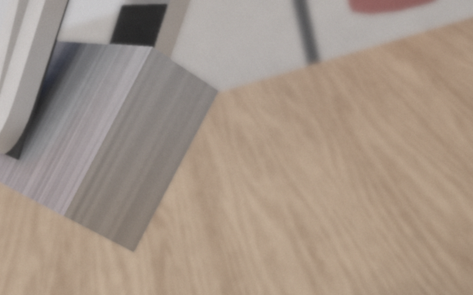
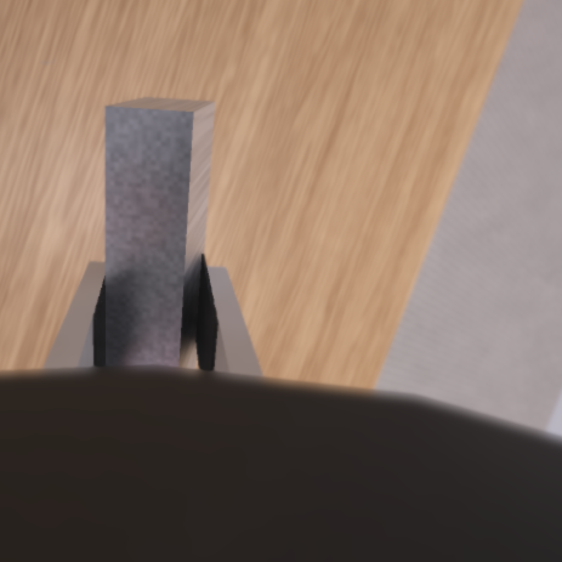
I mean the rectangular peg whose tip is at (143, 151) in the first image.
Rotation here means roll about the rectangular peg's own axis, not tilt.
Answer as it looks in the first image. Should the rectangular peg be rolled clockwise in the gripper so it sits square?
No

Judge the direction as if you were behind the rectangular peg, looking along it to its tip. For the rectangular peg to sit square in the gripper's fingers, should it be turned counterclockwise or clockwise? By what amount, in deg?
Clockwise, 11°

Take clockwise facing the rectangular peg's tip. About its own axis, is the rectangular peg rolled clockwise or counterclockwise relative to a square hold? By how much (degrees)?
Clockwise, 11°

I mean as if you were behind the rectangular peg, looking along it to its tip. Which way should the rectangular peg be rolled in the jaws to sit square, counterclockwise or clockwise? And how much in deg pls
Clockwise, 11°
